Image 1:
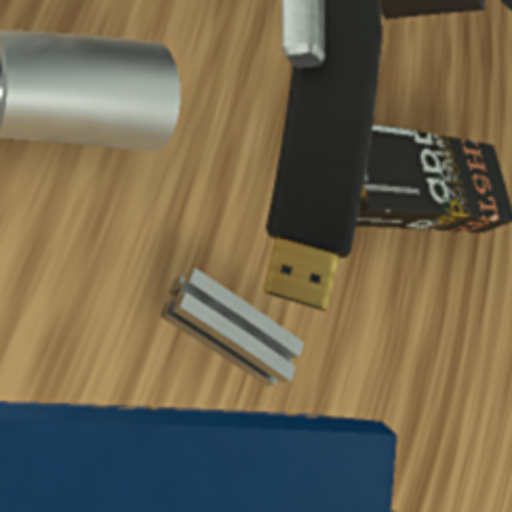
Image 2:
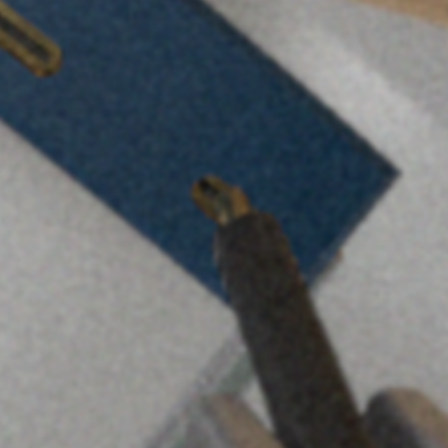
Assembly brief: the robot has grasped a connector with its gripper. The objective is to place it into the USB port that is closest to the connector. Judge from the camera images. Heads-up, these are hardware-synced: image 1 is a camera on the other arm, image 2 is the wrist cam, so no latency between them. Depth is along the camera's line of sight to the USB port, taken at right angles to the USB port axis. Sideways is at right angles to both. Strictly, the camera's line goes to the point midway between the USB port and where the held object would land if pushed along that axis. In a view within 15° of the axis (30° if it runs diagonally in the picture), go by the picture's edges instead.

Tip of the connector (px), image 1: (294, 302)
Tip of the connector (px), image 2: (242, 233)
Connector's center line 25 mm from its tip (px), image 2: (313, 418)
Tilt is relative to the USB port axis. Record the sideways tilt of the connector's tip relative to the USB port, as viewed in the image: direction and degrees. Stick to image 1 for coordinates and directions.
Left, 15°
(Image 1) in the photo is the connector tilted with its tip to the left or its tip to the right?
left
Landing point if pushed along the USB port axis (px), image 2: (219, 200)
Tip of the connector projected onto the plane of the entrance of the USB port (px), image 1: (292, 415)
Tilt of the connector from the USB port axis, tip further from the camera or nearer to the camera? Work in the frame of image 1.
Further
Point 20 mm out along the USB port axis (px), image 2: (274, 269)
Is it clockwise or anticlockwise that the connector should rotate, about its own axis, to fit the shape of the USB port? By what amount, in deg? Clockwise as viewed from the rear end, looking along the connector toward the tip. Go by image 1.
Anticlockwise, 29 degrees
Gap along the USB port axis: 13.3 mm
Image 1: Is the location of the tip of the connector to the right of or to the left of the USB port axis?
Left
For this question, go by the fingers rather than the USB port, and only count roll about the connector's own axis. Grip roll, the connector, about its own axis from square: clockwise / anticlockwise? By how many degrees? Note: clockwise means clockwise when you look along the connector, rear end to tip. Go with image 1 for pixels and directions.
Anticlockwise, 26 degrees
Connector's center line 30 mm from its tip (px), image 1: (336, 67)
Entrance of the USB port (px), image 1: (306, 415)
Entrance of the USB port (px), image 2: (235, 215)
